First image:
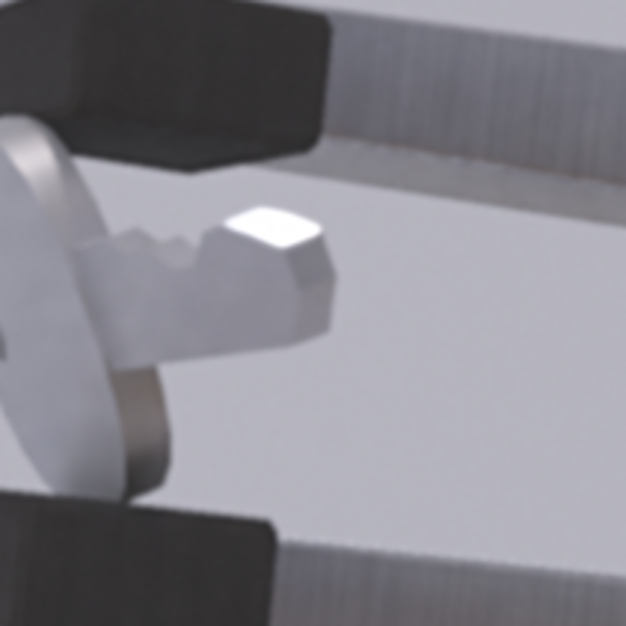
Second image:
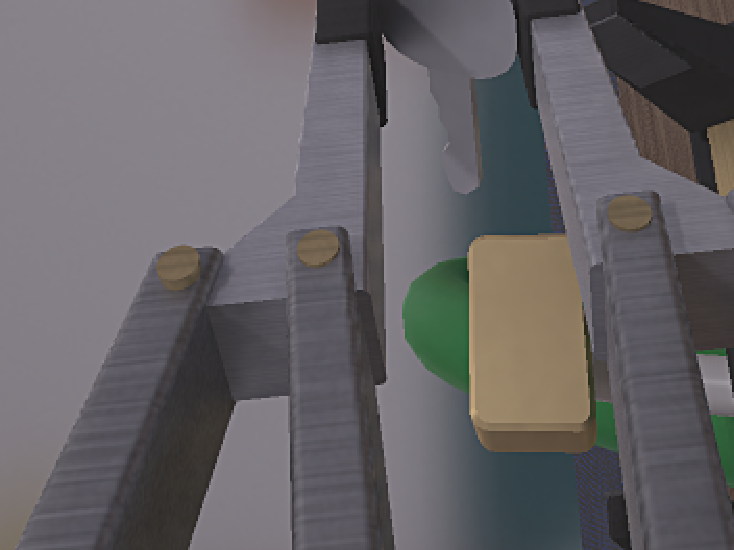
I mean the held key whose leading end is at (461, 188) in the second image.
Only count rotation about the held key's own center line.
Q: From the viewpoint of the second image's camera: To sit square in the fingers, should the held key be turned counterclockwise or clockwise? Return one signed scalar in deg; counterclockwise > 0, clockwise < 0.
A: 27.0
